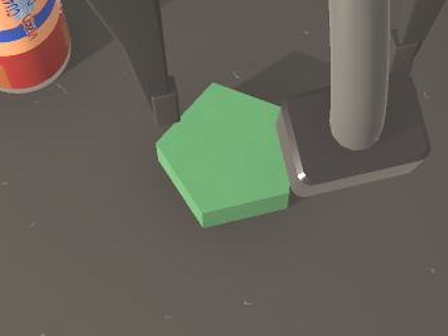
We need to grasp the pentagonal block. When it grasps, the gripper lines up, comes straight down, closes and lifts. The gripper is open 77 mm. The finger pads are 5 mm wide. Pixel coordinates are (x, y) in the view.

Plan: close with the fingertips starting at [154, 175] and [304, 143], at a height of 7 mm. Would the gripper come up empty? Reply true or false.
false
